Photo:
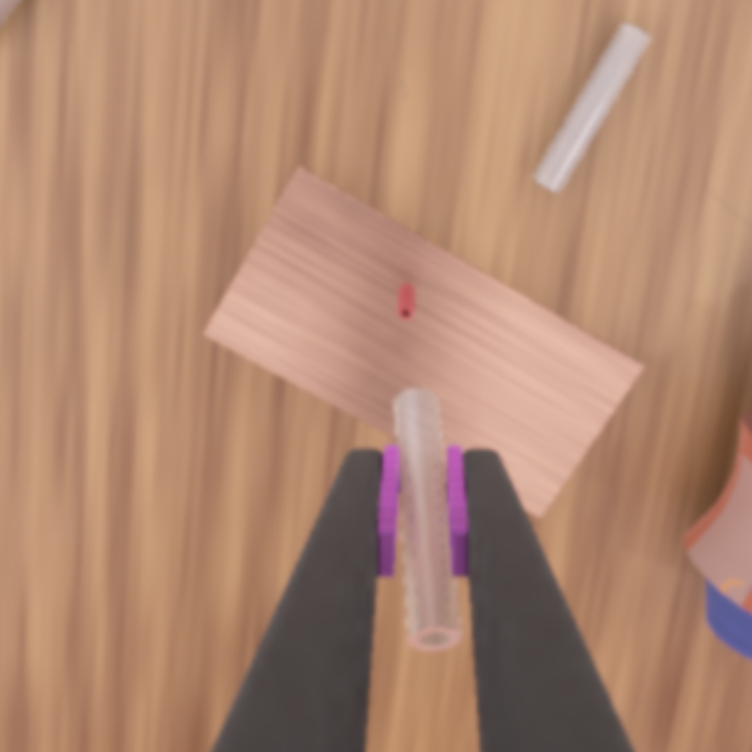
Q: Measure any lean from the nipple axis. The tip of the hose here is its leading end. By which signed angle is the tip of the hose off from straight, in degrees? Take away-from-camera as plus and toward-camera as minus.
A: -31°
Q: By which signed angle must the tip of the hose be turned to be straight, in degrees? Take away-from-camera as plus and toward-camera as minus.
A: +31°
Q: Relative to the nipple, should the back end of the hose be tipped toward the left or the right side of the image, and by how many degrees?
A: Toward the left side, 5 degrees
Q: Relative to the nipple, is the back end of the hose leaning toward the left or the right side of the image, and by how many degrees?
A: Toward the right side, 5 degrees
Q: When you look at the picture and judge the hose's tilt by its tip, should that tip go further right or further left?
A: The tip should go further right.
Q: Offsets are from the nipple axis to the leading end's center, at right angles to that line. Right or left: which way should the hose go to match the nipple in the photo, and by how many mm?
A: Left, 2.8 mm
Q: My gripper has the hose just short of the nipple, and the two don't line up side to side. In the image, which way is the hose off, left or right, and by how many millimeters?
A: Right, 2.8 mm
